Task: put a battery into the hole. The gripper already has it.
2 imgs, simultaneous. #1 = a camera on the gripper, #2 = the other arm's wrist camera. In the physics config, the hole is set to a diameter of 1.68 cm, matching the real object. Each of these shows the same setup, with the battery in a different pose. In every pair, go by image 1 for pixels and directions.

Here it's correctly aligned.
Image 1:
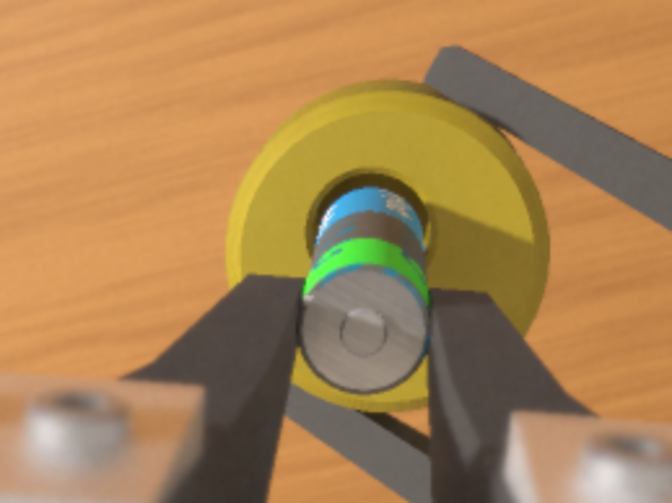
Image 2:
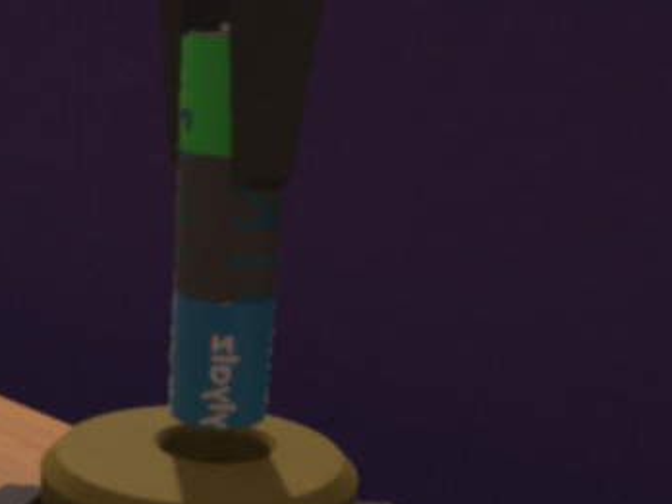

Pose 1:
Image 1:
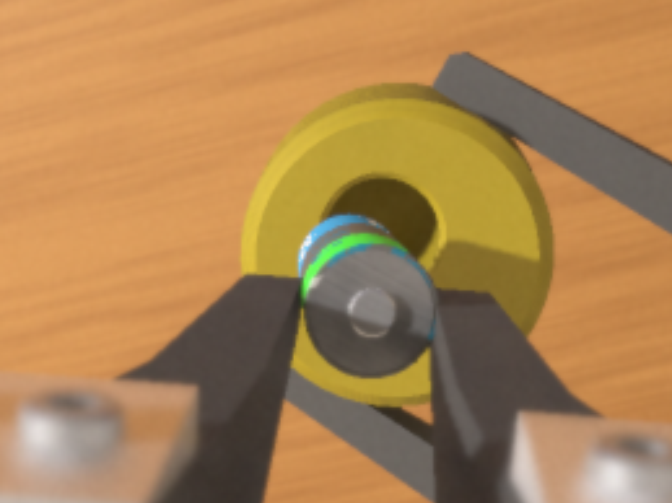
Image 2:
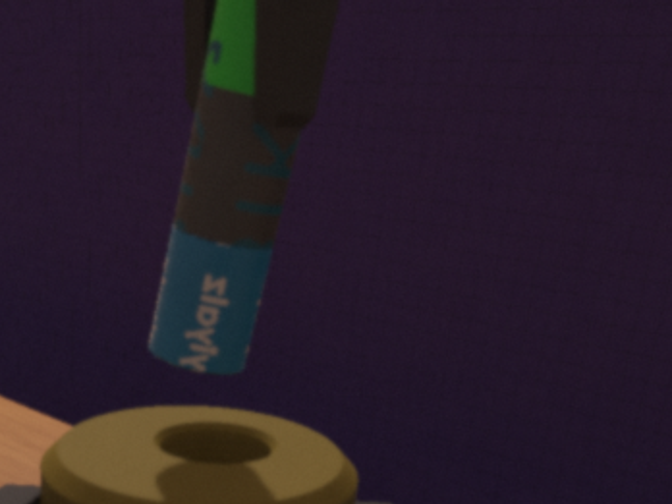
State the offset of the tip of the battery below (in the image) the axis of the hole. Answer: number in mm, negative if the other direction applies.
+1.7
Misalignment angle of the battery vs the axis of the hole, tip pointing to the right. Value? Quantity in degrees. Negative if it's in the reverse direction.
-4

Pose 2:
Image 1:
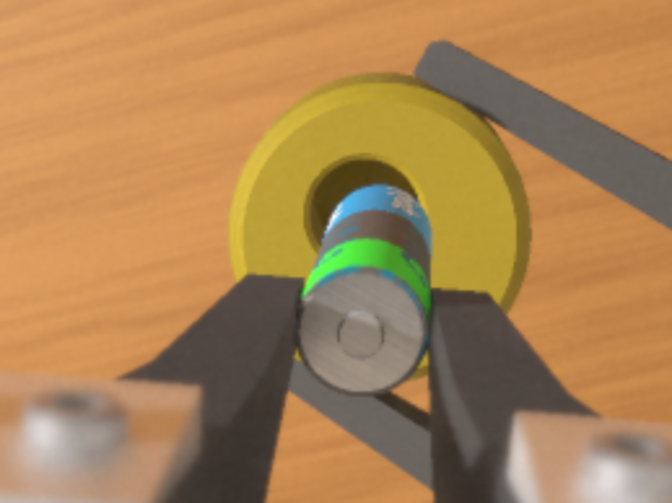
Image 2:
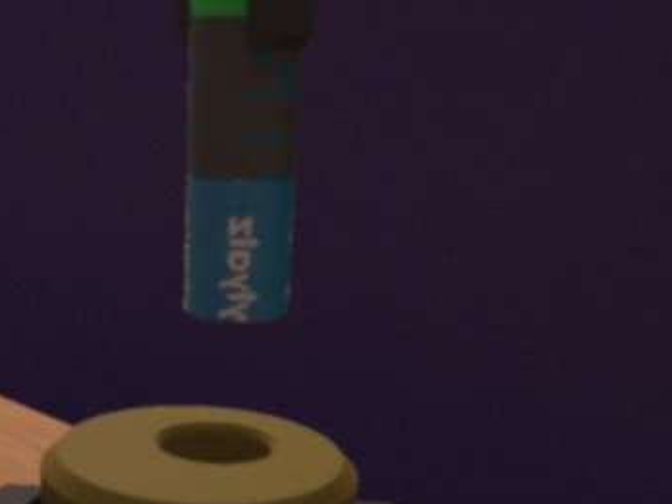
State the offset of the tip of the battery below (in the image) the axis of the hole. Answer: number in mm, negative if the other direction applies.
-0.6
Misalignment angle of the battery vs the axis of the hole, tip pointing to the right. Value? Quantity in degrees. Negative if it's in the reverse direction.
+2
